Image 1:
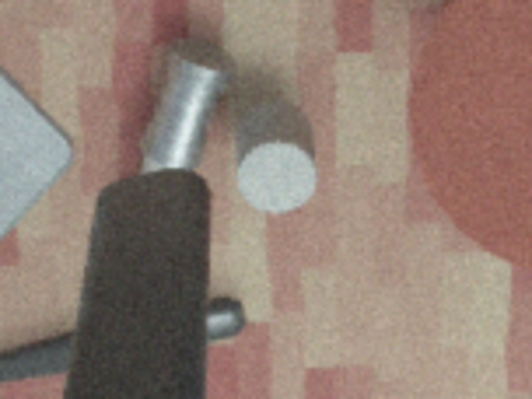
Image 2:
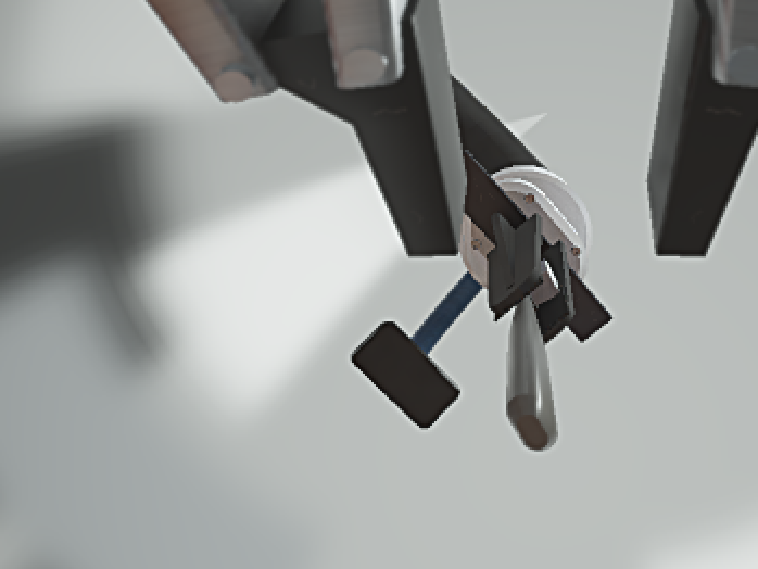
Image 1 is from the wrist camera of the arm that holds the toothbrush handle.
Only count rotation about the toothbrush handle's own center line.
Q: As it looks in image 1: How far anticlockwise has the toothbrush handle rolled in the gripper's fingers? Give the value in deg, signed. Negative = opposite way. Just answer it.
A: 13

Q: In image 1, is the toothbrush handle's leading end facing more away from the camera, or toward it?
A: Away

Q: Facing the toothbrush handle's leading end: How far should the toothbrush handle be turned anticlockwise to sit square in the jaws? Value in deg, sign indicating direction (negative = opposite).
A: 13

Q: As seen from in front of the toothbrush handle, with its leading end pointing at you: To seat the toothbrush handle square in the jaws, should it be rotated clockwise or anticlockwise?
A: Anticlockwise
